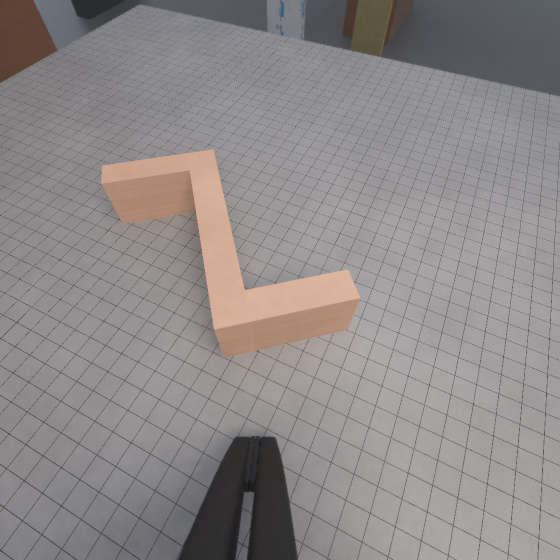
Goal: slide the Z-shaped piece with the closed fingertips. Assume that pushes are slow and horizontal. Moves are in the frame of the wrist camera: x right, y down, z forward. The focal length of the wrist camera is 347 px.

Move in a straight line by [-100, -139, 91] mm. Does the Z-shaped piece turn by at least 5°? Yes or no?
Yes

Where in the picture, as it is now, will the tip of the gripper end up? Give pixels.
[120, 181]

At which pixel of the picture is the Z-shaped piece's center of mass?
[218, 243]

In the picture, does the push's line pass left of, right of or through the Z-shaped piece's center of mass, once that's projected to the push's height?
Left of it
